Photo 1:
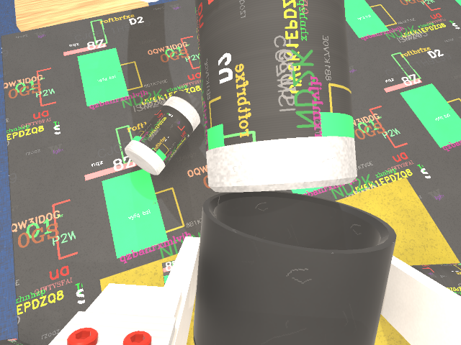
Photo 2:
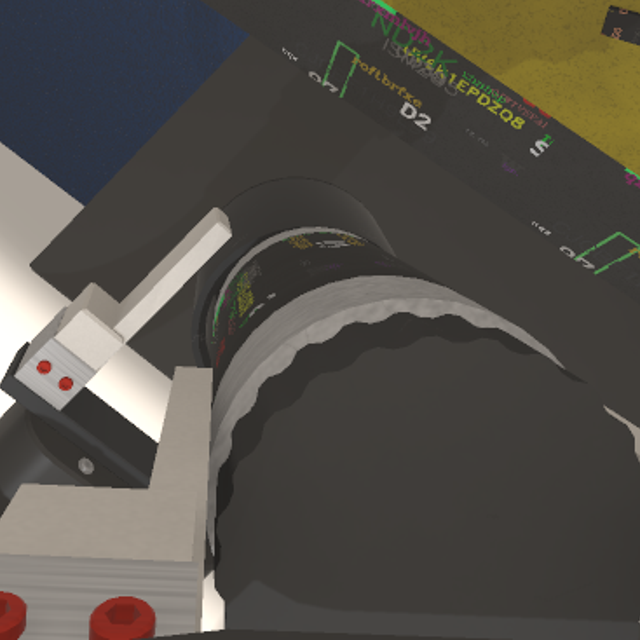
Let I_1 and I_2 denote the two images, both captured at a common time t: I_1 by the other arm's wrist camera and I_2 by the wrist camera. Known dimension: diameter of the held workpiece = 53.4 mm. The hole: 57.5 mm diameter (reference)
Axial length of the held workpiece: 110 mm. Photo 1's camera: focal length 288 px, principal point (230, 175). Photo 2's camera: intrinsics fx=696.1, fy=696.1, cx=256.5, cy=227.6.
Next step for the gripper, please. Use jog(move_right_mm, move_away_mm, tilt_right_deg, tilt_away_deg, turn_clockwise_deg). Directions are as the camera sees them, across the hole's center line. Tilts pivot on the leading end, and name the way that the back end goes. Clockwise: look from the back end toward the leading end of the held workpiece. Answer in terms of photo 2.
jog(-2.3, 7.1, -4, 13, 0)
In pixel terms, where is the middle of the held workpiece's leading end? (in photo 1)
(280, 186)
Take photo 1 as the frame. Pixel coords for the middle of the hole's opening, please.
(293, 212)
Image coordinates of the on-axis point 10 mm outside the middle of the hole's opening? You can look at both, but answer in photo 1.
(297, 185)
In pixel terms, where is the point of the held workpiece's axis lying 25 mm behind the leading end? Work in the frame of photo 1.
(275, 119)
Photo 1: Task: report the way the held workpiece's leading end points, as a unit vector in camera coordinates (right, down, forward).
[0.07, 1.00, 0.00]
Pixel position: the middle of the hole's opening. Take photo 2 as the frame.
(307, 335)
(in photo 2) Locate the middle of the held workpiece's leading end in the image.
(313, 325)
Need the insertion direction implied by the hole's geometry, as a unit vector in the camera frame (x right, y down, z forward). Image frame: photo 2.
[-0.03, -0.34, 0.94]
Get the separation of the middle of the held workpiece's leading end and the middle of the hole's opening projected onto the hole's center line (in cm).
0.8
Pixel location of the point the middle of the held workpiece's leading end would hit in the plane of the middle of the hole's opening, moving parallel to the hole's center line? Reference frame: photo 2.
(310, 311)
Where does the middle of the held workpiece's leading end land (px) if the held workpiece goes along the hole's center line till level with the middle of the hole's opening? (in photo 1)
(277, 206)
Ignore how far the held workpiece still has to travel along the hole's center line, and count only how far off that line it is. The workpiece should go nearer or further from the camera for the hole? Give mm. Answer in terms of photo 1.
Nearer, 4 mm.
